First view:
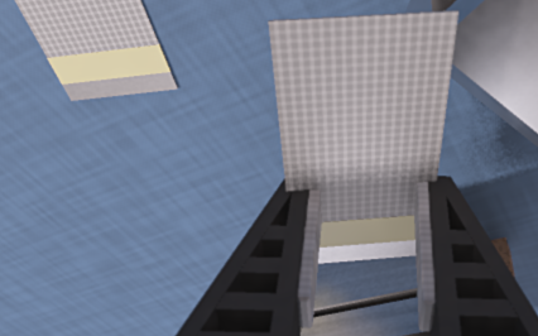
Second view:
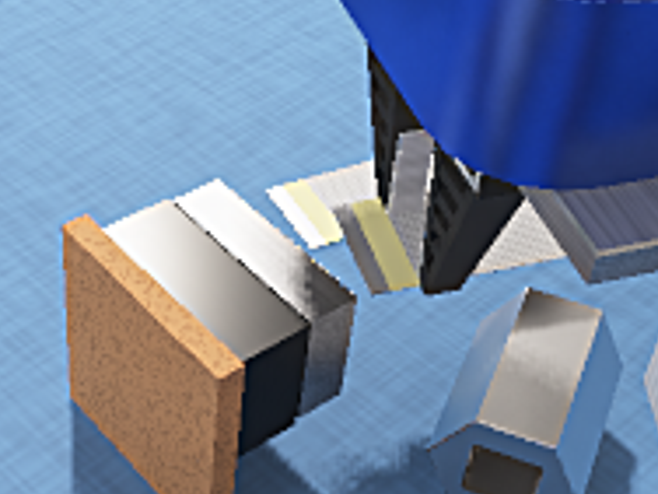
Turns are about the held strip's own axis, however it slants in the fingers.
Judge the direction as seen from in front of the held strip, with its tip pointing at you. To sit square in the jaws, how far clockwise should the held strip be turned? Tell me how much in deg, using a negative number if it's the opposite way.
-7.7
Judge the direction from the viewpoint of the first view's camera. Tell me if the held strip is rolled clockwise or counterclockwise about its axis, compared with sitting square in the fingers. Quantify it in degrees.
Counterclockwise, 7.7°
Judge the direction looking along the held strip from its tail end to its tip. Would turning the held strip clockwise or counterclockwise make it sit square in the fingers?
Clockwise
